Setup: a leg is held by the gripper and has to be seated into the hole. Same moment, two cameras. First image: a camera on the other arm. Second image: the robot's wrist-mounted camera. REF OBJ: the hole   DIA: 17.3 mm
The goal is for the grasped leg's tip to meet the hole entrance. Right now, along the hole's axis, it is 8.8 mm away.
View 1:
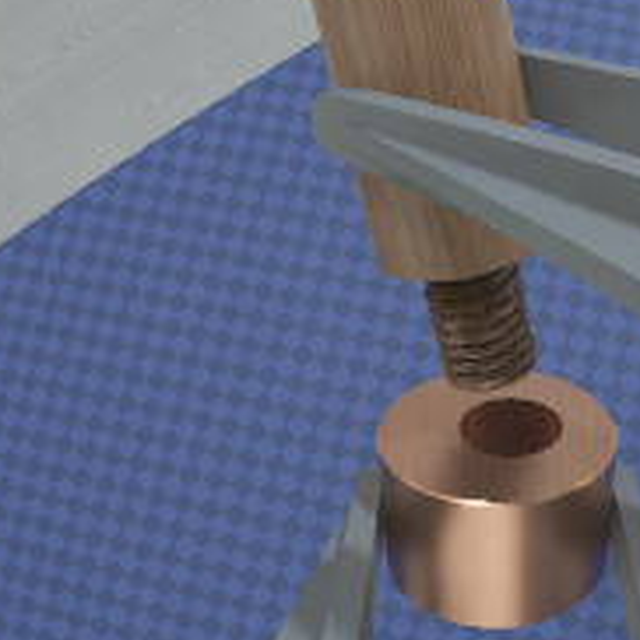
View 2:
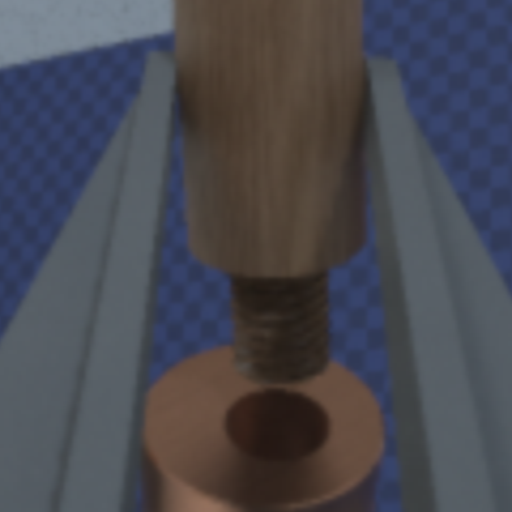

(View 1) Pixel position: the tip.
(491, 369)

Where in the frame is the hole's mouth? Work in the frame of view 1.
(511, 426)

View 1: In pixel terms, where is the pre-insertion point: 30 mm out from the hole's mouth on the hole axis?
(512, 262)

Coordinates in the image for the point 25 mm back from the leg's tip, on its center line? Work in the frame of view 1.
(460, 229)

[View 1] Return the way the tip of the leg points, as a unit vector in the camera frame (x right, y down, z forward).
[0.20, 0.84, 0.50]

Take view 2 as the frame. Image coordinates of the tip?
(282, 363)

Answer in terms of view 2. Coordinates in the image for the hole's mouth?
(277, 424)

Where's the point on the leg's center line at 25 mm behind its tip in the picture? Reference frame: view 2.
(276, 222)

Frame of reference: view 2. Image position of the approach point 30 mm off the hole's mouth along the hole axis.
(288, 276)

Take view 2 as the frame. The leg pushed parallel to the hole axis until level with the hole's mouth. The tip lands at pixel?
(279, 404)

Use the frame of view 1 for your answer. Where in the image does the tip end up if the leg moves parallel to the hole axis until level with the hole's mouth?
(491, 414)

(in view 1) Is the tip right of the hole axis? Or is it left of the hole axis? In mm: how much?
3.3 mm left

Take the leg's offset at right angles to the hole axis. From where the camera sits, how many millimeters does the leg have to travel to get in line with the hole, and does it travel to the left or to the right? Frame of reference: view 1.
3.3 mm, to the right

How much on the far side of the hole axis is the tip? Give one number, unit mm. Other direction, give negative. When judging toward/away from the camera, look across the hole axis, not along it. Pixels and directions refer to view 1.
3.6

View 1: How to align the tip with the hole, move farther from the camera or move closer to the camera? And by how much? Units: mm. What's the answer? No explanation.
3.6 mm closer

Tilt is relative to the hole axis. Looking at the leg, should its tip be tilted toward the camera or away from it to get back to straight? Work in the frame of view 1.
away

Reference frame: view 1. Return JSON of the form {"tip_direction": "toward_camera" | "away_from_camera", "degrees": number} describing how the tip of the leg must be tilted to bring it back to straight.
{"tip_direction": "away_from_camera", "degrees": 4}

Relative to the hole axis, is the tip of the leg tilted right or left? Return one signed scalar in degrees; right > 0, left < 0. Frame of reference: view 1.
11

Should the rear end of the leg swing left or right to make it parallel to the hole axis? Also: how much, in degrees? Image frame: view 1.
11 degrees right

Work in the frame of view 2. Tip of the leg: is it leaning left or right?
Right.

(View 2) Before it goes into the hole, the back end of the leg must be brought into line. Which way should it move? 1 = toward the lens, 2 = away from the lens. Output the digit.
1

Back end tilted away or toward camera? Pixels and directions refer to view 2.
away
